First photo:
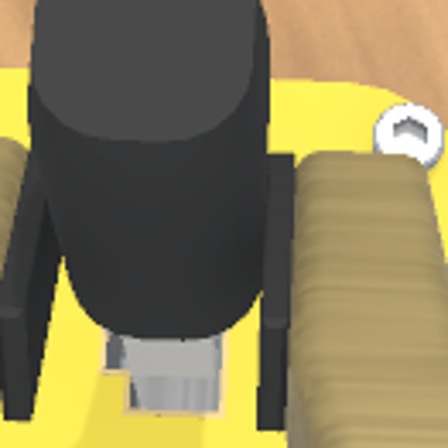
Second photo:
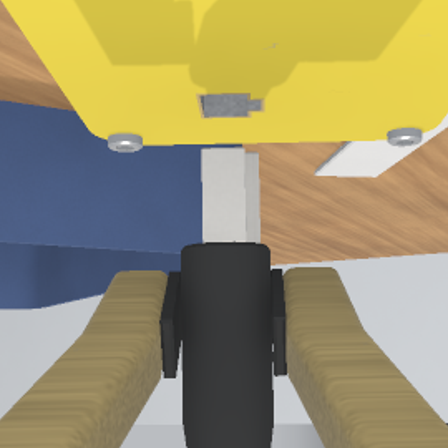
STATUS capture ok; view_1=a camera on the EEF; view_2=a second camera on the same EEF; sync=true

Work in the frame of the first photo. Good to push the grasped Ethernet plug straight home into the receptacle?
Yes. It's lined up and straight, so guide it straight in.
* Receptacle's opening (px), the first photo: [178, 338]
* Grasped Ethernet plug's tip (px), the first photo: [177, 307]
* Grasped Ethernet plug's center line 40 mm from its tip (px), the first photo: [151, 91]
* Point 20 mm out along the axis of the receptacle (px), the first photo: [168, 254]
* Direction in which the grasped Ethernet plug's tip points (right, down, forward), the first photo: [-0.03, 0.35, 0.94]
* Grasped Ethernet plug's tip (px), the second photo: [224, 156]
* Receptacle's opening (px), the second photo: [224, 106]
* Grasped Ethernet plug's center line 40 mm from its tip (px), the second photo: [228, 407]
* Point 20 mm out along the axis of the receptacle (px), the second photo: [226, 228]
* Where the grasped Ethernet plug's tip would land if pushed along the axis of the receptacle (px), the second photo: [223, 105]
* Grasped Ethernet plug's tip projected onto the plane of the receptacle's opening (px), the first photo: [180, 339]
